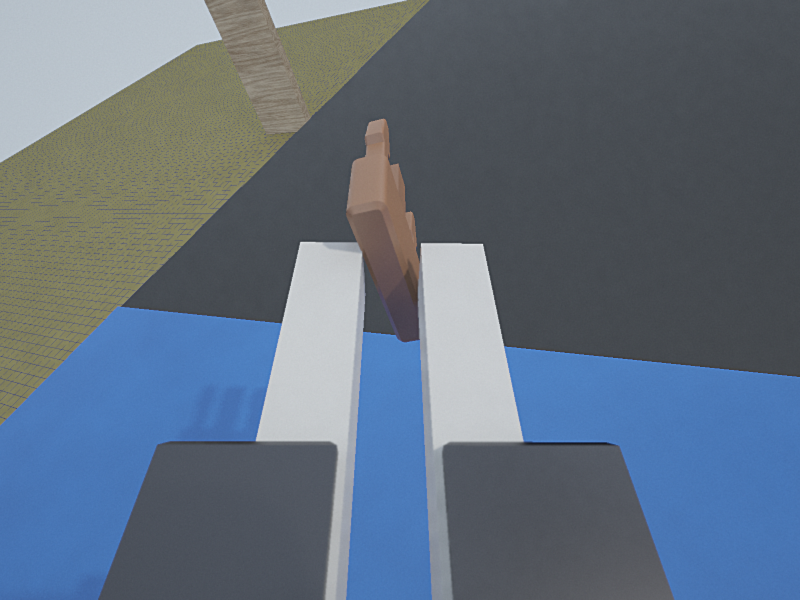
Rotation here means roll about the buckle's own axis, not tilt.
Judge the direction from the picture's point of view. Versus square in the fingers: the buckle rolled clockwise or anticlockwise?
Anticlockwise
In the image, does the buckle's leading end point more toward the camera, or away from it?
Away
